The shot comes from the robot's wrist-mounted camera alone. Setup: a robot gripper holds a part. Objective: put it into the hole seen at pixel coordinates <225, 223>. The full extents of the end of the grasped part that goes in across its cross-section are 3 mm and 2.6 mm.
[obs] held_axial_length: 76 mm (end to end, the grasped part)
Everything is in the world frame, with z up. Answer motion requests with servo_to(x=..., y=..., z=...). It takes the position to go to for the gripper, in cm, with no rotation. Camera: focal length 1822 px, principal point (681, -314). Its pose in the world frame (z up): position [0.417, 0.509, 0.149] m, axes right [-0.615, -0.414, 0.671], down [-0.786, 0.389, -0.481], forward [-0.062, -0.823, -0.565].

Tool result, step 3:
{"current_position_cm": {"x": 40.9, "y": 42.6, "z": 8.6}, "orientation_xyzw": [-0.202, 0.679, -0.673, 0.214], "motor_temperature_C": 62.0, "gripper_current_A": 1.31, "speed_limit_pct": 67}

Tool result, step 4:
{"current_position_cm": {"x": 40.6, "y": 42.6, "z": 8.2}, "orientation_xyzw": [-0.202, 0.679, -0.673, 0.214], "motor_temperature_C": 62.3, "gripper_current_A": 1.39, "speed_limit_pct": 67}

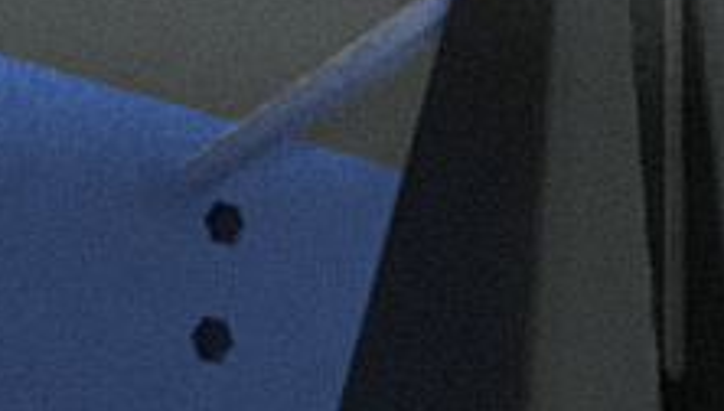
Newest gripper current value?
1.39 A

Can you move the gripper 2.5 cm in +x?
servo_to(x=43.1, y=42.6, z=8.2)

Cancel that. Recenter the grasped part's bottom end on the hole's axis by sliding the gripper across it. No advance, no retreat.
servo_to(x=40.2, y=42.5, z=8.2)
